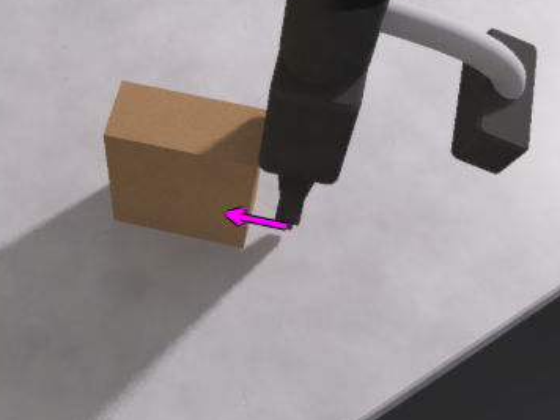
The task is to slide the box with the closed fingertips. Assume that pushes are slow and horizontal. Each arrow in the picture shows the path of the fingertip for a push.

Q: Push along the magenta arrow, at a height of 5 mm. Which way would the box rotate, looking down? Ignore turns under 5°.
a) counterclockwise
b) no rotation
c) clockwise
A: b
